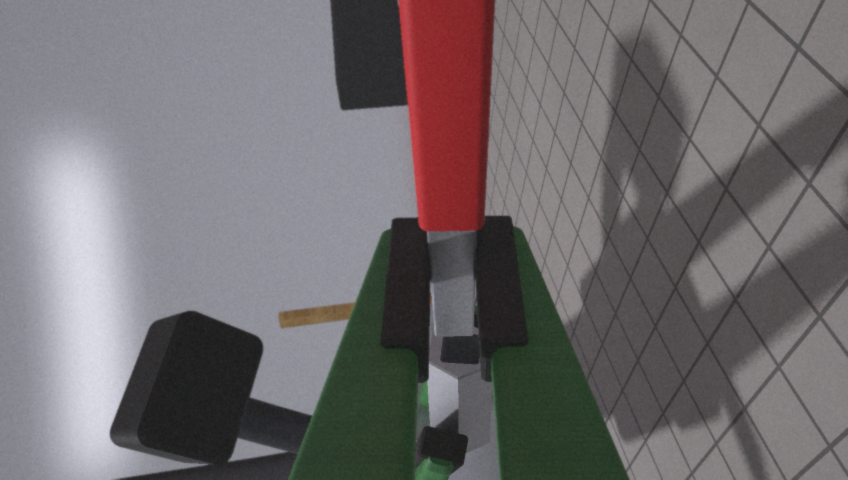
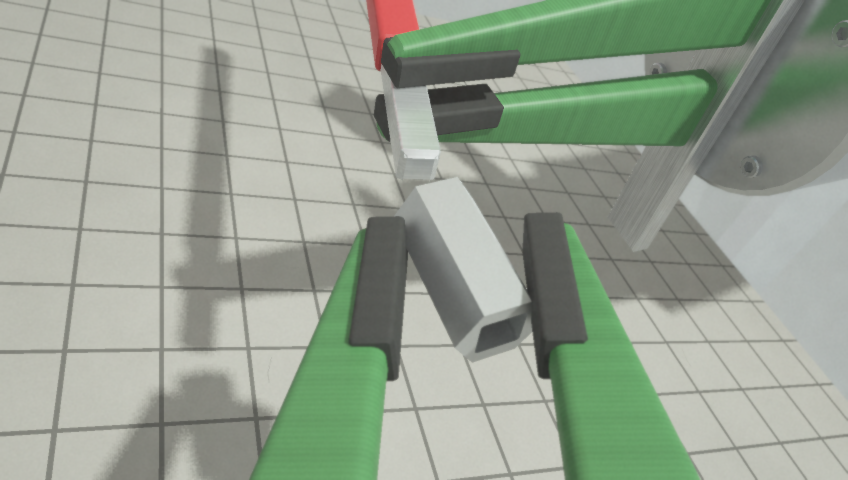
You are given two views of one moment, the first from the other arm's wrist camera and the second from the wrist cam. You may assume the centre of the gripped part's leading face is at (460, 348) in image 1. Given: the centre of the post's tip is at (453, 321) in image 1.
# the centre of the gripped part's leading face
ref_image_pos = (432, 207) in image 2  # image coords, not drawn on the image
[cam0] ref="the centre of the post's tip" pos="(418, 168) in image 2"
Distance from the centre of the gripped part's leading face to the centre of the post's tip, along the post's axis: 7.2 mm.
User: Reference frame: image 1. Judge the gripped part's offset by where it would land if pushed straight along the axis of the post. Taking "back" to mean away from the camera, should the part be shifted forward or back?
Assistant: back
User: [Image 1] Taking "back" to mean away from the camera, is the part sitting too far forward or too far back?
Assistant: too far forward
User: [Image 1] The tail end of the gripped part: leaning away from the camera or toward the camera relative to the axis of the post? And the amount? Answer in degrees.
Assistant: 15° toward
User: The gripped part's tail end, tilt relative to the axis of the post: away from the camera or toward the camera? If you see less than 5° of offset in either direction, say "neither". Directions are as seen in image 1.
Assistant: toward
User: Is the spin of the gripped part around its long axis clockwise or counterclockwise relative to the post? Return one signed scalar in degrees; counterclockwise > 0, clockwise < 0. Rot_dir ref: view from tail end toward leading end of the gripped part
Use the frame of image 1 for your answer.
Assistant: +5
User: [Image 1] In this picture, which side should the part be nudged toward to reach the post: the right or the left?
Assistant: It should be nudged toward the left.
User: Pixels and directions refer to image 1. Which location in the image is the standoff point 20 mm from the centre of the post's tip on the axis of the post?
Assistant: (454, 370)
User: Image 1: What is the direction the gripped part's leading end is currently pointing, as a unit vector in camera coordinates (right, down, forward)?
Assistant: [-0.03, -0.77, -0.64]
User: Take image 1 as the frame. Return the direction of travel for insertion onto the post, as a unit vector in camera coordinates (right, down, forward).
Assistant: [-0.04, -0.58, -0.81]
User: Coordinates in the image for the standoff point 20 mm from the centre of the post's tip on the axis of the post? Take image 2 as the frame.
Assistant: (436, 268)
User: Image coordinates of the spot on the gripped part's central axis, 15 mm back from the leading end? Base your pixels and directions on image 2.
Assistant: (473, 283)
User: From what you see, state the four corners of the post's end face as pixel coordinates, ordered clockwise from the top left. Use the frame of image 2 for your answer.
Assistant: (404, 155), (438, 157), (432, 181), (400, 180)
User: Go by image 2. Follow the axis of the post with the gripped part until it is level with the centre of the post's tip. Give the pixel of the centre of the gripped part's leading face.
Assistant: (426, 174)
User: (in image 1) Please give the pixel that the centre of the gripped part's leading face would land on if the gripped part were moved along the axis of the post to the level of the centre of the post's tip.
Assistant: (460, 329)
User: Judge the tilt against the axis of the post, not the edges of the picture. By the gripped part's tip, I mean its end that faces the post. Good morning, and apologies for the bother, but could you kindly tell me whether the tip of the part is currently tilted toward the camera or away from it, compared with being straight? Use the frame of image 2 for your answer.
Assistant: Toward
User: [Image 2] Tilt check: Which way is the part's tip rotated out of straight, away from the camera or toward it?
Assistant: The tip is rotated 4° toward the camera.
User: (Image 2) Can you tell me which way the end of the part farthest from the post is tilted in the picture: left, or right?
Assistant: Right
